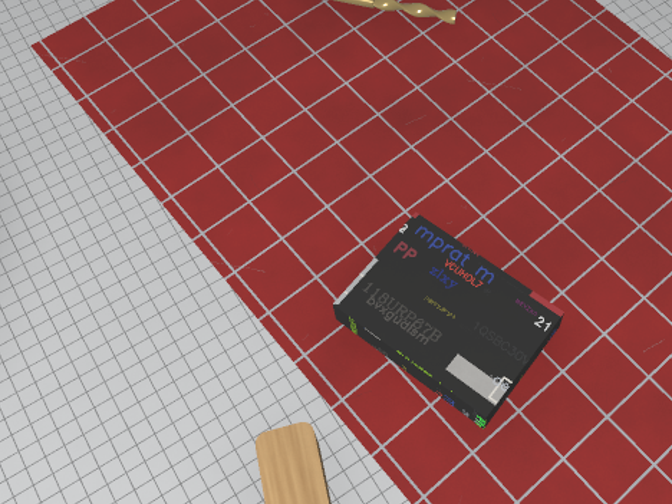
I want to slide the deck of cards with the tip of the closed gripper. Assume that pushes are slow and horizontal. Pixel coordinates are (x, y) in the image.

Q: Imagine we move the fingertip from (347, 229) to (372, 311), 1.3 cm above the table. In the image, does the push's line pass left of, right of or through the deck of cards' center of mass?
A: Left of it

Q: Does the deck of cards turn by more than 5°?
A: Yes.
